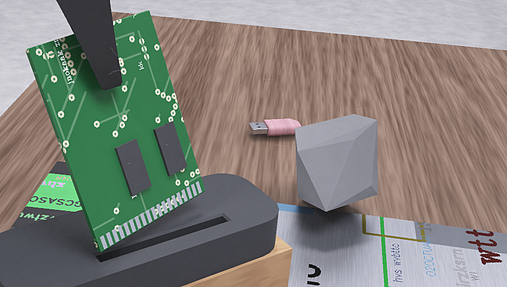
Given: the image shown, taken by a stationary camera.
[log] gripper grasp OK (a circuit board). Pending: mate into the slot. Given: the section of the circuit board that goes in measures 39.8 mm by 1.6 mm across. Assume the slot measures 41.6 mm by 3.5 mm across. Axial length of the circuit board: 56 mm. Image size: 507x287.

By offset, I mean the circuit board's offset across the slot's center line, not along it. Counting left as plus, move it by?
-3 mm
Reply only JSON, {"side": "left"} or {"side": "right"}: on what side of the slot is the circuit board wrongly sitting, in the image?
{"side": "left"}
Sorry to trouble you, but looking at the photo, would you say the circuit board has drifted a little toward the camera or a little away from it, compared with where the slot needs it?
away
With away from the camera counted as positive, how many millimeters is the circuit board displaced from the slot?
1 mm
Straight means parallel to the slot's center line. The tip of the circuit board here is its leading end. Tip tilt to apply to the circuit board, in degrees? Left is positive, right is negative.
+18.6°
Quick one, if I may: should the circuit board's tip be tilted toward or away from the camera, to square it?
Away
